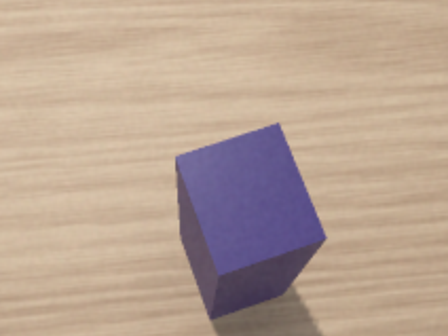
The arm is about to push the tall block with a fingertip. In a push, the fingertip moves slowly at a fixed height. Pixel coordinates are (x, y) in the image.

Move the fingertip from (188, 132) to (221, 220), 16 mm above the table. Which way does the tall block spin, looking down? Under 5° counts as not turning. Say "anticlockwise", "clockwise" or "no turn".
no turn

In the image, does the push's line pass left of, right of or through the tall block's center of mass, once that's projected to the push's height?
Through it

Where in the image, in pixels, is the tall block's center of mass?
(238, 238)

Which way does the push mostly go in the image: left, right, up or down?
down
